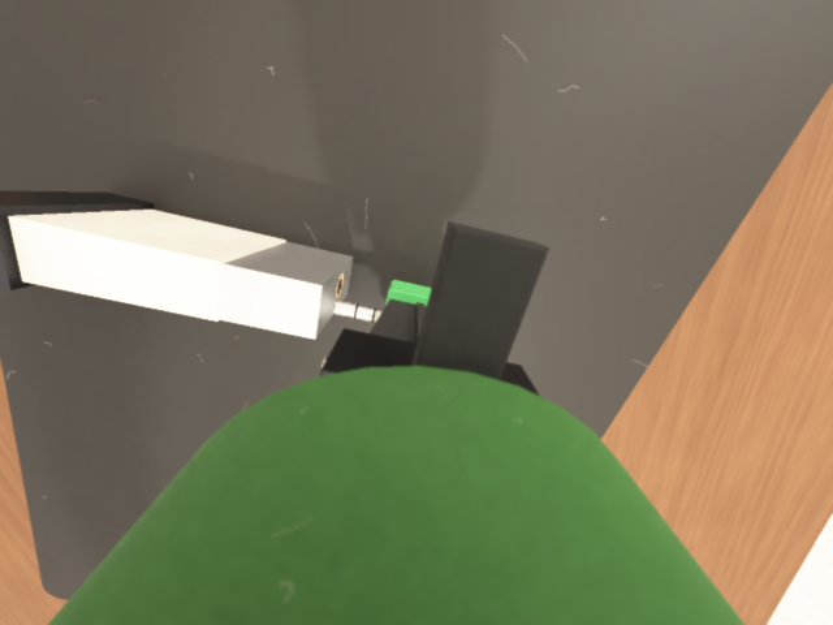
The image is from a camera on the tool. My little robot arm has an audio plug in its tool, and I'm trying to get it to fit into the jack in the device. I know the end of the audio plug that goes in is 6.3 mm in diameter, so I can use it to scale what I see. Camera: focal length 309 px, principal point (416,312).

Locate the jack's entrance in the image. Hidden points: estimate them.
(339,286)
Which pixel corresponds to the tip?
(334,306)
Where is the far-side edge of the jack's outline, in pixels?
(341,286)
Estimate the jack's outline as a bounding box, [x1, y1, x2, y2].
[337, 278, 342, 294]
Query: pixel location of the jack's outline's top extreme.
(341,278)
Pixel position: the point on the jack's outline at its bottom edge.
(338,294)
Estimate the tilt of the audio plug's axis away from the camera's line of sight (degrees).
80°
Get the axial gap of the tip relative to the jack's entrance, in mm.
0.1 mm
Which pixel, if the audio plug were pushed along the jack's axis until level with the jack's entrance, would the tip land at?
(334,306)
